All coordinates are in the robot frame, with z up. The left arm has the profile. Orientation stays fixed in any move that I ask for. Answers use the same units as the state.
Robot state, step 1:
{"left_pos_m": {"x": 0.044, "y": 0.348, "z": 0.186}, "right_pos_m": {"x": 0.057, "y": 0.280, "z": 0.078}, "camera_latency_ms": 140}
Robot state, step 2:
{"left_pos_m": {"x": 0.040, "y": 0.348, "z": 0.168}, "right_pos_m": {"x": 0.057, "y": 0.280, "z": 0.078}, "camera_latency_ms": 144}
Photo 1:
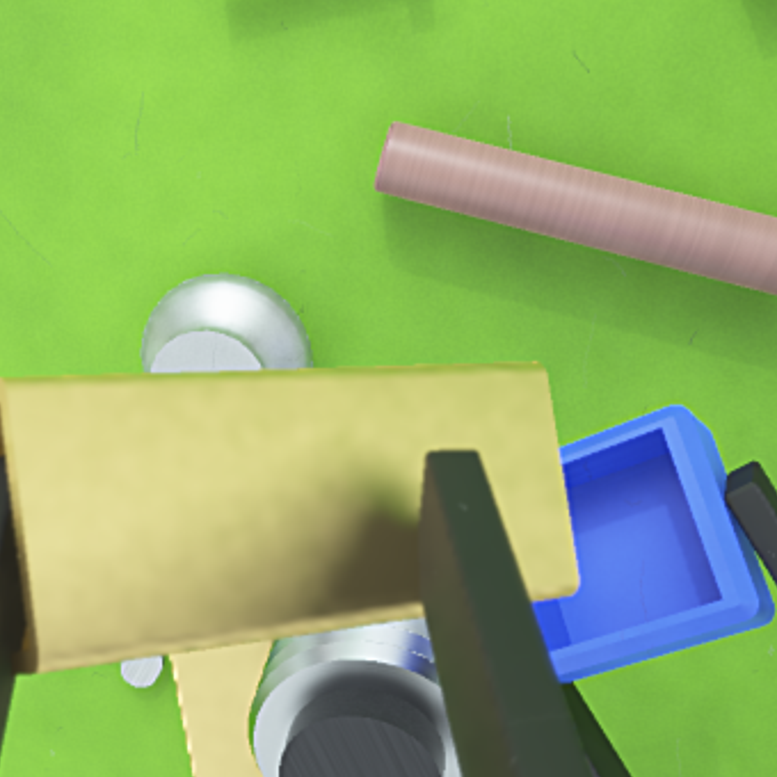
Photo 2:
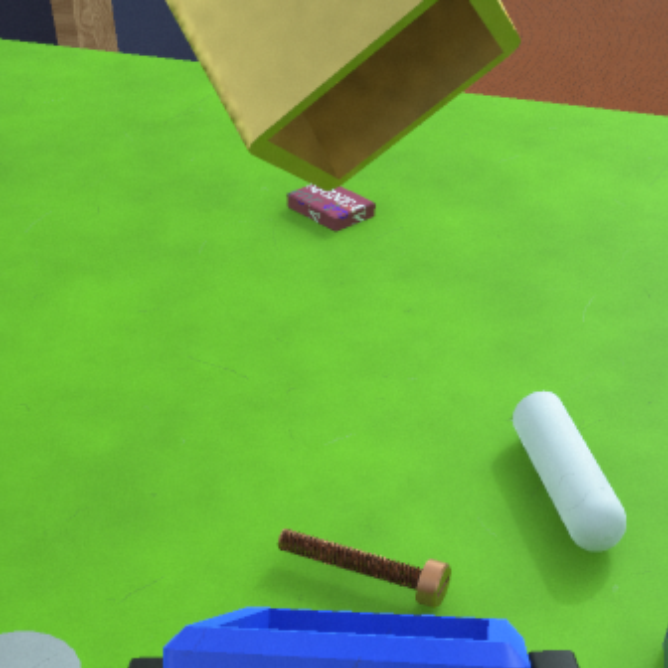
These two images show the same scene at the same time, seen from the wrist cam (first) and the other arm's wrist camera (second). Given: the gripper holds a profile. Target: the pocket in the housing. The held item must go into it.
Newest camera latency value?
144 ms

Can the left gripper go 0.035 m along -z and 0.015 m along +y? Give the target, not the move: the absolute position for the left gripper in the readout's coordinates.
{"x": 0.040, "y": 0.363, "z": 0.133}
